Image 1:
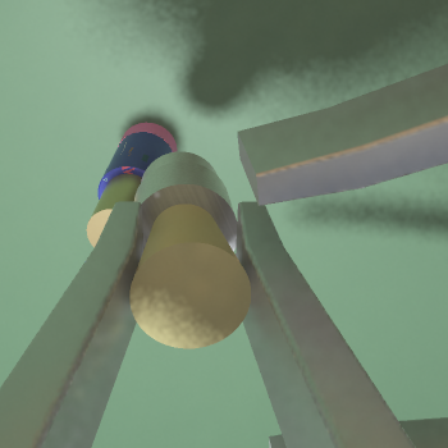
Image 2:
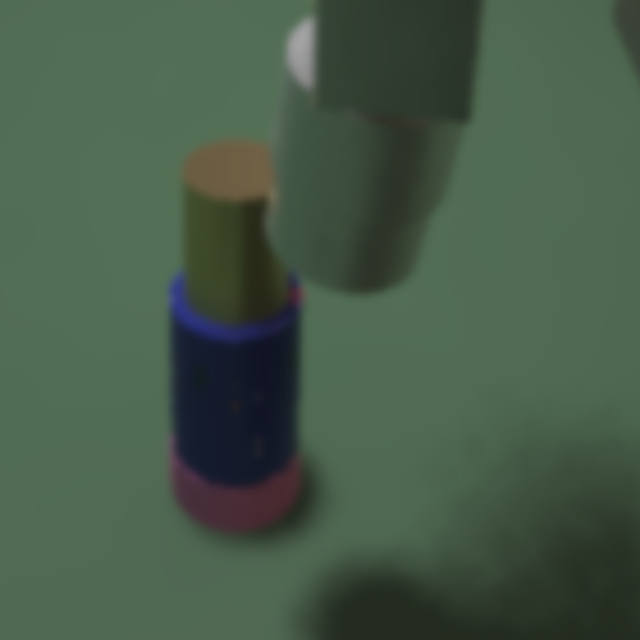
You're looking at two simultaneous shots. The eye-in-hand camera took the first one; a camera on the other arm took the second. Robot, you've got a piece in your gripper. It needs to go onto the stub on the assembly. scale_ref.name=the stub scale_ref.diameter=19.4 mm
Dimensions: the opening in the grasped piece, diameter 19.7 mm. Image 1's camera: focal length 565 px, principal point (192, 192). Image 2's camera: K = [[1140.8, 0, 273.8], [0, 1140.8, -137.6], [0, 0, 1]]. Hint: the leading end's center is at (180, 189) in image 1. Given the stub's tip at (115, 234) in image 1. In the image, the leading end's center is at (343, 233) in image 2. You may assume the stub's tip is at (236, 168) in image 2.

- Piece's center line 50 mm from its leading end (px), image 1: (187, 267)
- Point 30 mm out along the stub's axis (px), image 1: (92, 291)
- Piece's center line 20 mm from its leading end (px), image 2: (366, 132)
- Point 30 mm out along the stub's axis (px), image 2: (237, 12)
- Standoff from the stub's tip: 4.4 mm
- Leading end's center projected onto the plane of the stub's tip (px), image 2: (342, 257)
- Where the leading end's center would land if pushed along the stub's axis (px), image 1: (181, 182)

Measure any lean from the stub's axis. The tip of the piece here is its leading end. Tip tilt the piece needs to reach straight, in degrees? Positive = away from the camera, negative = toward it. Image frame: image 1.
-11°

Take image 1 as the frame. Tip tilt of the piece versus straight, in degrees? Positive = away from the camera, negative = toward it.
+11°

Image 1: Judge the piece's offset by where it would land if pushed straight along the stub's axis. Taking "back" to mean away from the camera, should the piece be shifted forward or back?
back

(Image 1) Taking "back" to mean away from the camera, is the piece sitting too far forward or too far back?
too far forward

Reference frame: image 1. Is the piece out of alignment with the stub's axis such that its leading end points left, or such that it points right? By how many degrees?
Left, 6°

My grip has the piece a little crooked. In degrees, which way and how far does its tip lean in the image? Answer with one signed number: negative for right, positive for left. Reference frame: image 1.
6°

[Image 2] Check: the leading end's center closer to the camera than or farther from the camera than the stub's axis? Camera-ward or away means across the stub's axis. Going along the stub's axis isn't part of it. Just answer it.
Closer
